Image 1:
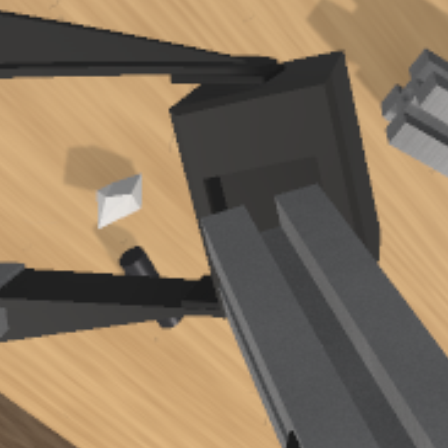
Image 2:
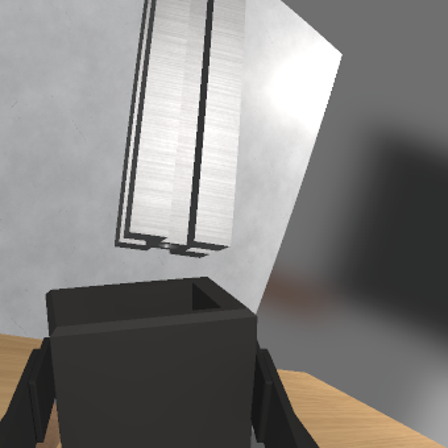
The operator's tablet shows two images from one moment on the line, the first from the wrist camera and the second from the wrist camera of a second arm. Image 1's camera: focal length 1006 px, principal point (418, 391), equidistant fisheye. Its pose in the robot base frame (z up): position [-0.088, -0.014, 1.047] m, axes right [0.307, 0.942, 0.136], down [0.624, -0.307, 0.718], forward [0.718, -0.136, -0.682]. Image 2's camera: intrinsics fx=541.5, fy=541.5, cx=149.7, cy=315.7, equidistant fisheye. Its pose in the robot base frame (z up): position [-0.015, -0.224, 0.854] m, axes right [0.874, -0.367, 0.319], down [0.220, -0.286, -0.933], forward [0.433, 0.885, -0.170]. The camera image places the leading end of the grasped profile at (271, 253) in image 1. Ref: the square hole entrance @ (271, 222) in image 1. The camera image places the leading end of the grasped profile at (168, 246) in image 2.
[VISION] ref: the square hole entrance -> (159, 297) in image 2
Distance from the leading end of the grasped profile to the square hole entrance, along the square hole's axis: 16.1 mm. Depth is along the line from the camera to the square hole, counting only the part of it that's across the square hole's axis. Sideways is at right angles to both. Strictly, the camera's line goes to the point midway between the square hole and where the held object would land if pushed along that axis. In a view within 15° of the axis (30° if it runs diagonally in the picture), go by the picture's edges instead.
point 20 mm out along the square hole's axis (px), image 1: (261, 245)
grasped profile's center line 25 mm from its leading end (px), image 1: (296, 298)
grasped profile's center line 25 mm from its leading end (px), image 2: (176, 169)
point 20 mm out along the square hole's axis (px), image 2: (157, 235)
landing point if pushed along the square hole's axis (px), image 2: (169, 296)
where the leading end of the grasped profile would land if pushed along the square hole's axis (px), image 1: (279, 234)
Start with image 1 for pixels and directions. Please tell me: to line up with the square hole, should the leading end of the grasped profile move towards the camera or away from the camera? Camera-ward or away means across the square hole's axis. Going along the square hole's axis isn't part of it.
towards
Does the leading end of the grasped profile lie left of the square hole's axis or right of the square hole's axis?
right
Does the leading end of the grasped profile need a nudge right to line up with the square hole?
no
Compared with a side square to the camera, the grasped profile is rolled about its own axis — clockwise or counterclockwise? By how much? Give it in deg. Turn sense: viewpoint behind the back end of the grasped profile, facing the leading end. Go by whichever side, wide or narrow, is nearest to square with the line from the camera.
14° clockwise
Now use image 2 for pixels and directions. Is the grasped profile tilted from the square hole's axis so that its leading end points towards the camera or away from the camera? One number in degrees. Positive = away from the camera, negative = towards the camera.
-21
